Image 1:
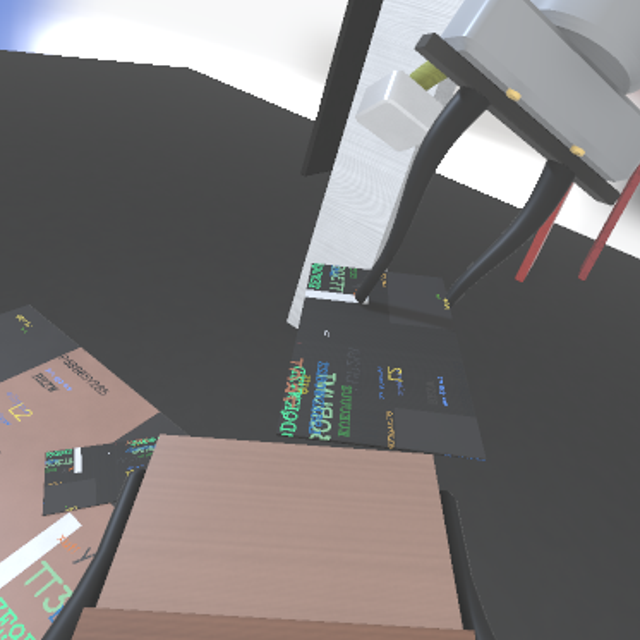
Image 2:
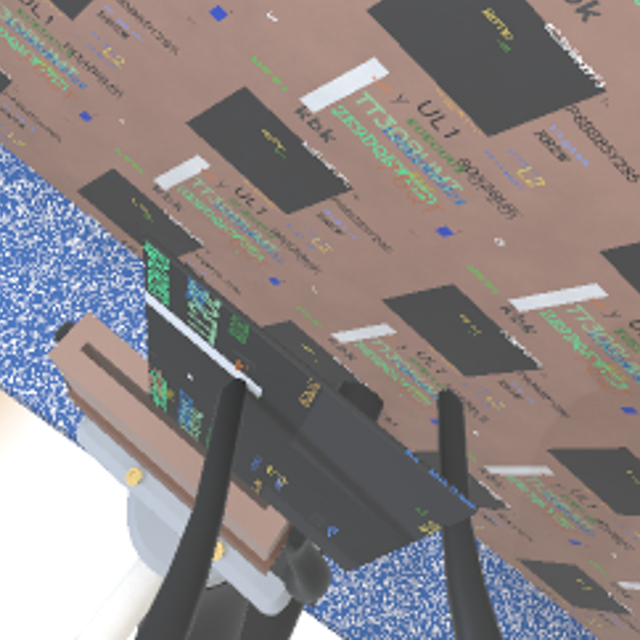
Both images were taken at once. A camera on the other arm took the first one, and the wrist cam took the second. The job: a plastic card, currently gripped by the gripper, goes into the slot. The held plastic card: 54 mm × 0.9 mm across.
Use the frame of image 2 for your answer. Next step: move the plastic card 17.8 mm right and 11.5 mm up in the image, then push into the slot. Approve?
Not yet. That move goes the wrong way. Swing the plastic card's back end 5° left, pivoting on its tip. Shift the plastic card 17.8 mm left and 11.5 mm up in the image. Then push it straight in.
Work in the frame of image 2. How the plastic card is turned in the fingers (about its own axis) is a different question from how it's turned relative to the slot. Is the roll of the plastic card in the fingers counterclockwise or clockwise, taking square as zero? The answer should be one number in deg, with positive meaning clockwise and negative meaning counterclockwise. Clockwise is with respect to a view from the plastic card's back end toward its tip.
32
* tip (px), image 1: (380, 447)
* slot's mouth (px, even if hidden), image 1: (296, 460)
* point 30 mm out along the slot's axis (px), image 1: (304, 367)
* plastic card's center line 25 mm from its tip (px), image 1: (379, 377)
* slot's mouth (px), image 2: (172, 422)
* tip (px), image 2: (246, 480)
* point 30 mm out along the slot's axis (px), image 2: (160, 390)
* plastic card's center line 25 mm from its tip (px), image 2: (257, 457)
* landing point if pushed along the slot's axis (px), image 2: (246, 484)
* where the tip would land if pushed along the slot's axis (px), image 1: (381, 467)
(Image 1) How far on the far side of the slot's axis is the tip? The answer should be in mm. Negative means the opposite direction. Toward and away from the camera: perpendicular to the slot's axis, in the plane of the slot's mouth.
2.3
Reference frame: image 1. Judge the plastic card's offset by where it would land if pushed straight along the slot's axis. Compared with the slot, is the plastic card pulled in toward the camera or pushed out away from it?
Pushed out
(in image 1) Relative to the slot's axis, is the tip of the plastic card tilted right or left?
left
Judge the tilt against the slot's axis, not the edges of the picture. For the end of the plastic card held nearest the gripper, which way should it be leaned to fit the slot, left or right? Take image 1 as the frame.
left
